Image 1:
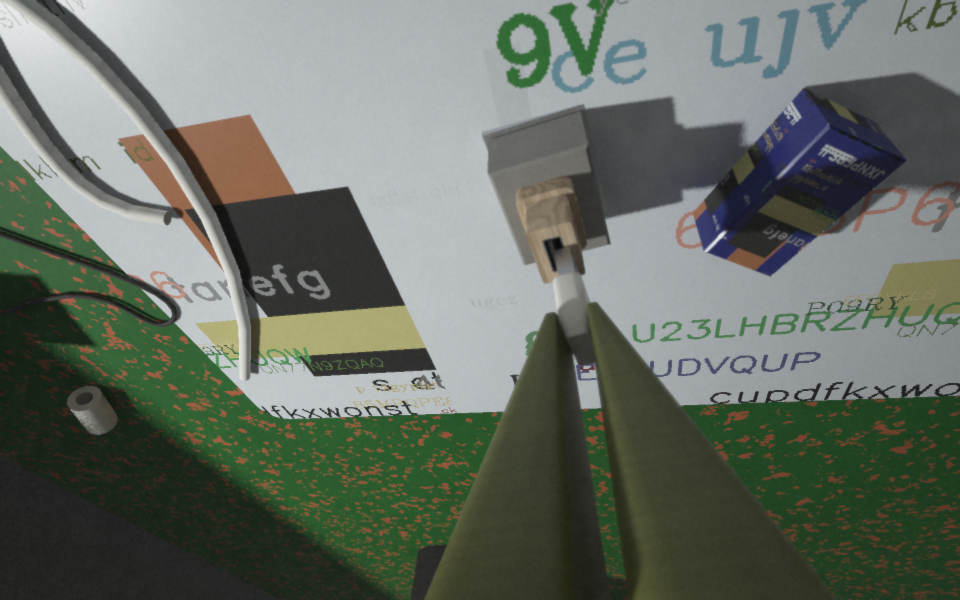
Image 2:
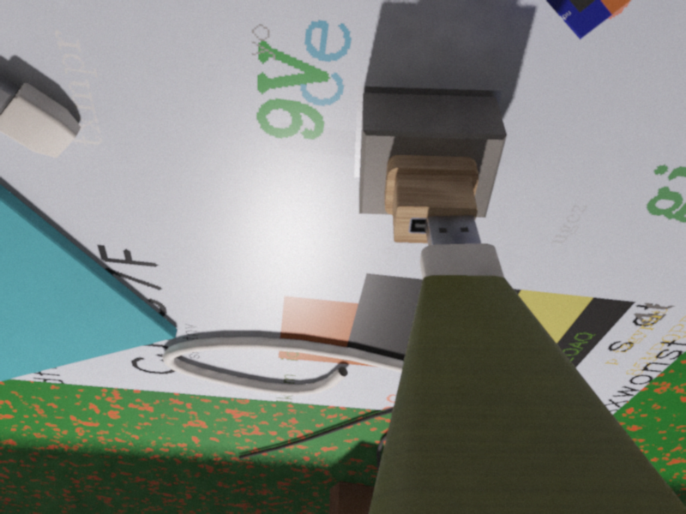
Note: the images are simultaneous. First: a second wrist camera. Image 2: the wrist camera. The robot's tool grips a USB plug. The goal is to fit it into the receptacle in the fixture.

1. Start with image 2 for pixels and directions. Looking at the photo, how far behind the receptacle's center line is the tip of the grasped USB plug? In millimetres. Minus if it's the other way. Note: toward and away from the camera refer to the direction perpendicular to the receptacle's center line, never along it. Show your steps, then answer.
Image 2: leading end at (449, 221), receptacle at (434, 226)
Image 1: leading end at (566, 262), receptacle at (556, 254)
Let g be the gap along the axis, d the offset away from image 2's camera, and s the offset to the right in image 2
s ≈ 3.8 mm
In image 2 it looks -0.6 mm out along the axis: 0.68 g + 0.73 d - 0.01 s = -0.6
In image 1 it looks 2.6 mm across the axis (right is positive): -0.93 d + 0.37 s = 2.6
Solving: g = 0.6 mm, d = -1.3 mm
Answer: -1.3
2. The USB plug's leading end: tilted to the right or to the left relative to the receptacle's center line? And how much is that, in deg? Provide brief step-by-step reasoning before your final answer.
Leading end at (449, 221)
10 mm back along its center line: (455, 248)
If it were straight, that would be at (453, 249)
The difference has a component of 2.4 px to the right
At about 4.21 px/mm, that's 2.4 / 4.21 = 0.6 mm
Its rear end leans asin(0.6 / 10) = 3° that way, so its leading end points to the left
Answer: left, 3 deg
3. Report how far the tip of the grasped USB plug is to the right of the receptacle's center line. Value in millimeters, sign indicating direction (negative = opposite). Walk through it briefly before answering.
Leading end at (449, 221), receptacle at (434, 226)
Gap along the axis ≈ 0.5 mm
Pushed straight in, it lands at (448, 220)
Its miss has a component of 15.0 px to the right
Scale that way ≈ 3.97 px/mm
Offset = 15.0 / 3.97 = 3.8 mm
Answer: +3.8
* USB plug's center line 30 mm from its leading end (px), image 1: (583, 348)
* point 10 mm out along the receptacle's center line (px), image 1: (559, 279)
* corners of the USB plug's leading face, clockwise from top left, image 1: (553, 250), (569, 245), (579, 274), (564, 278)
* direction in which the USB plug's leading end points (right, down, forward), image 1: [-0.02, -0.75, 0.66]
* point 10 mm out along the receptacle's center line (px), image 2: (437, 253)
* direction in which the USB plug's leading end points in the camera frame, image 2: [-0.04, -0.70, 0.71]
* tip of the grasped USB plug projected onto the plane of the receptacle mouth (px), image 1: (566, 261)
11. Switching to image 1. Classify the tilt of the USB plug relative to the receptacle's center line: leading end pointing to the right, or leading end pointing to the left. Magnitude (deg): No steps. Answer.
left, 2 deg
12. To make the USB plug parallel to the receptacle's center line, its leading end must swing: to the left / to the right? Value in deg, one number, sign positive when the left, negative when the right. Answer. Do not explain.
-2
